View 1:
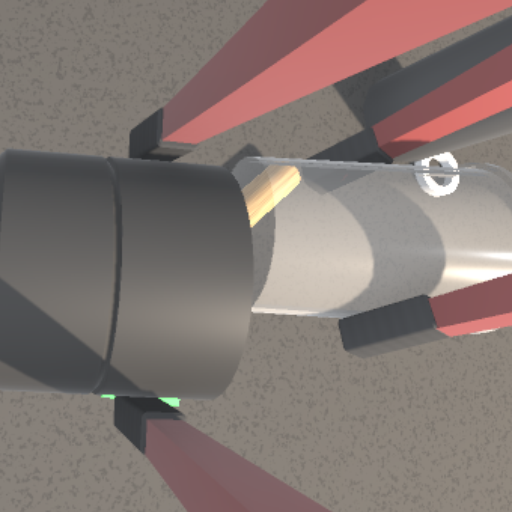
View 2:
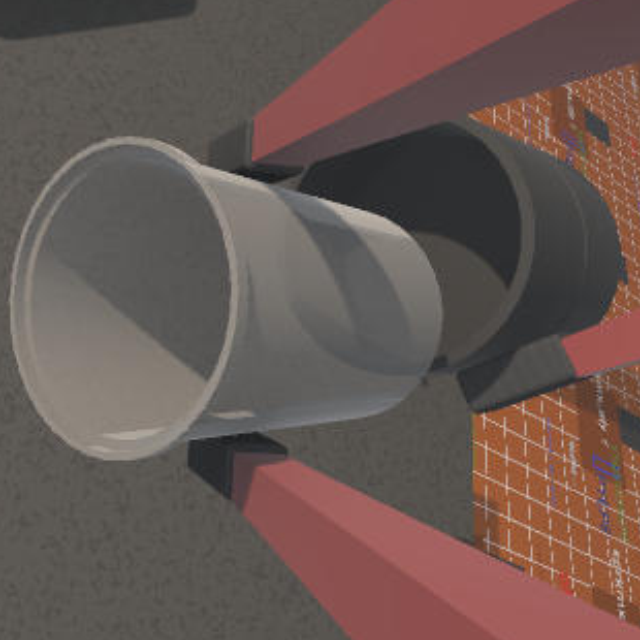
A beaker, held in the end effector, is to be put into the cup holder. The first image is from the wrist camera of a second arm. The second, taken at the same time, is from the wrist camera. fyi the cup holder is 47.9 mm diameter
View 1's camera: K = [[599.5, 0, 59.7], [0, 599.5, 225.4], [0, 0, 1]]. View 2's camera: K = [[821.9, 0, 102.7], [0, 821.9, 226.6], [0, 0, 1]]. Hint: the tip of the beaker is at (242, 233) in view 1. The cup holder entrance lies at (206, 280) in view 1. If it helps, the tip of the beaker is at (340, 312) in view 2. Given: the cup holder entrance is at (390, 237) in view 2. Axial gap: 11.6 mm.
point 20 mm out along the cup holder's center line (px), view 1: (290, 286)
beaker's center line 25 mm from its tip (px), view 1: (339, 239)
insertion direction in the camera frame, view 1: [-0.99, -0.07, -0.09]
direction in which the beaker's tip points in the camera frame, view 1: [-1.00, -0.06, -0.07]
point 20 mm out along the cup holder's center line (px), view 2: (333, 225)
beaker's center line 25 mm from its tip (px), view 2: (259, 306)
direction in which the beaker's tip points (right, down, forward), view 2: [0.72, 0.11, 0.69]
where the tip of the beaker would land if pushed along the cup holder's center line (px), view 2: (372, 314)
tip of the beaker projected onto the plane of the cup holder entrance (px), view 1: (195, 230)
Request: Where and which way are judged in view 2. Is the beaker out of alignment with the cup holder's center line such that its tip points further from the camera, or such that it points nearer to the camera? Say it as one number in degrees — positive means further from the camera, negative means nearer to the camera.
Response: +1
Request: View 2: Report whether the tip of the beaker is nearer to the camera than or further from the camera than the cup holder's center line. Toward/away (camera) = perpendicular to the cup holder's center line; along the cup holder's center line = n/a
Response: further
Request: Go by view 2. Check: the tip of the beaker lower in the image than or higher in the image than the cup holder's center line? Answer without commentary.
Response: lower
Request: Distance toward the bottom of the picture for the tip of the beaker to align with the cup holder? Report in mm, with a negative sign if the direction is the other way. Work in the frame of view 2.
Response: -15.1
